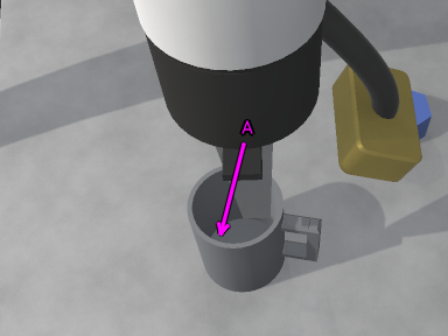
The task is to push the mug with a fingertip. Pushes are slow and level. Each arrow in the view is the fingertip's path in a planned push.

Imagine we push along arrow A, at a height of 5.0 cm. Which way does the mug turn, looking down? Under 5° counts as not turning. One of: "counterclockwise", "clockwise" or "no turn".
counterclockwise
